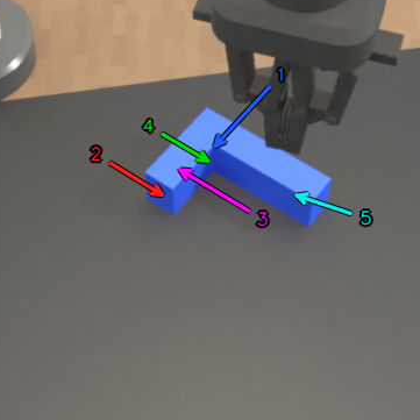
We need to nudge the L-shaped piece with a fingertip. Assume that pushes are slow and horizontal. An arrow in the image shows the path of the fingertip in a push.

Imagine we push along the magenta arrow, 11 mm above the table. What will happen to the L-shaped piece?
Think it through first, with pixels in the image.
The push goes from (248, 210) to (180, 169).
In the image, it goes mostly left.
The center of mass is at (233, 168).
The push's line passes below the center of mass.
Pushing left, below the center of mass, turns it clockwise.
Answer: It slides, and turns clockwise by about 20° (seen from above).
